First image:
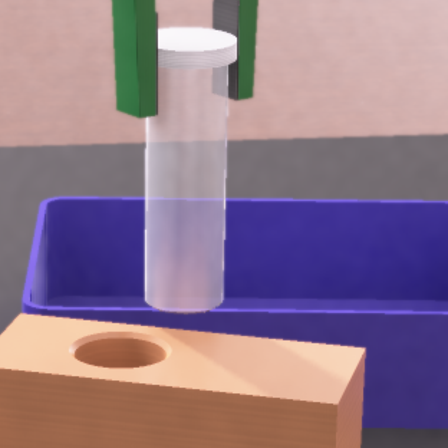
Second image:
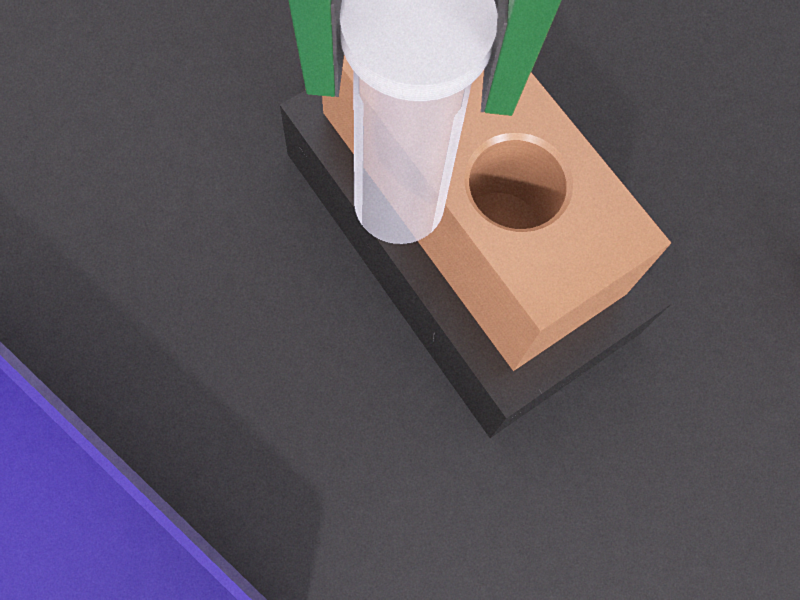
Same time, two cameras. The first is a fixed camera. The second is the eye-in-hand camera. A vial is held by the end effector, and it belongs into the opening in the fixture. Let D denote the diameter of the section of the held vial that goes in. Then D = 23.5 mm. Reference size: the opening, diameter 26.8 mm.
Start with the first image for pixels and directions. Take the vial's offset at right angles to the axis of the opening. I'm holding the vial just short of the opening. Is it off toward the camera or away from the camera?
It's off away from the camera.
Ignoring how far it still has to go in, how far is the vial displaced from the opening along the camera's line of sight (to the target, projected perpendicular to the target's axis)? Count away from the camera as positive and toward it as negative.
+28.5 mm
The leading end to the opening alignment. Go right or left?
Left
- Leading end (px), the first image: [183, 301]
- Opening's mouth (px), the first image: [120, 349]
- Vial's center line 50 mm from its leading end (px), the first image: [186, 140]
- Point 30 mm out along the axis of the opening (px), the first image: [120, 251]
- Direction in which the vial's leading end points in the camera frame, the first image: [0.00, 0.92, 0.40]
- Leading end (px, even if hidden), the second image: [399, 203]
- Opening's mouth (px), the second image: [518, 181]
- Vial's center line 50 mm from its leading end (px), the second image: [409, 103]
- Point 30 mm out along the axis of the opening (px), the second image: [540, 126]
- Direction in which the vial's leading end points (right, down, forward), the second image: [-0.04, 0.32, 0.95]
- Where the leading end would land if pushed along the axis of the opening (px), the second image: [398, 210]
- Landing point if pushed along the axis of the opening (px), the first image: [183, 316]
